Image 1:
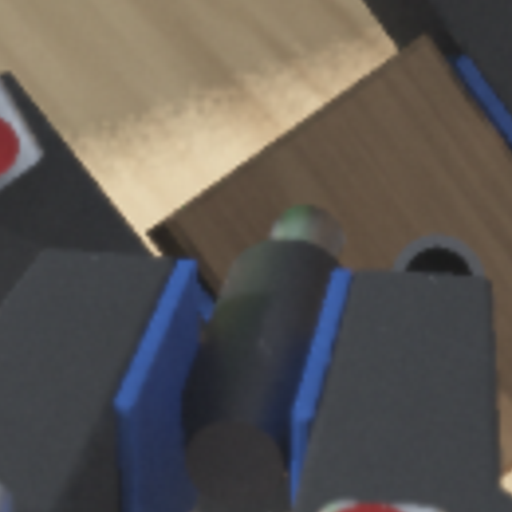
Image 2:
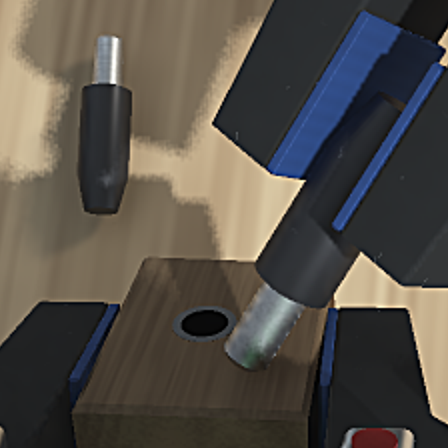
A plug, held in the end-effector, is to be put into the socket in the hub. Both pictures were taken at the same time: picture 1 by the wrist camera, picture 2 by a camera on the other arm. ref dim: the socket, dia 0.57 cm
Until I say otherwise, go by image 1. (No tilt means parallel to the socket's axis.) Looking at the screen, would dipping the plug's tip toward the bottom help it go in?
Yes
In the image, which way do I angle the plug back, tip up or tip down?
Tip down
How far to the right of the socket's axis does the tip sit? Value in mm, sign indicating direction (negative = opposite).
-10.4
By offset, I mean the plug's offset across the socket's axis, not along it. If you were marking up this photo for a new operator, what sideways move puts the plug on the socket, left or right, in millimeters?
Right, 10.4 mm
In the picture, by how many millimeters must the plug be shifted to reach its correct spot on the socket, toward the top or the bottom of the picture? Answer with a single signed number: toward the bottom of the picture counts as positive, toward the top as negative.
+3.7 mm
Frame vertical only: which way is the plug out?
Toward the top
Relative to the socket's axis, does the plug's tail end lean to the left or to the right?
left
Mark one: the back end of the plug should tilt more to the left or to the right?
right
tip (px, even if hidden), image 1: (309, 233)
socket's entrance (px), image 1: (437, 283)
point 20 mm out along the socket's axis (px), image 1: (502, 272)
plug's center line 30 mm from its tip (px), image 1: (245, 428)
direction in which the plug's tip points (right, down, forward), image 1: [0.03, -0.39, 0.92]
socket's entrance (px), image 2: (204, 323)
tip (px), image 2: (242, 361)
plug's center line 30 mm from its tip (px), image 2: (380, 140)
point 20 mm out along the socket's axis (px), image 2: (193, 176)
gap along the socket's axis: 1.4 mm
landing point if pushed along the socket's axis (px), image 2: (242, 371)
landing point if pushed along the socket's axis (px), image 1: (306, 234)
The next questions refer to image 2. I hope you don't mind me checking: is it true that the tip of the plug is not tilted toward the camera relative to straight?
No
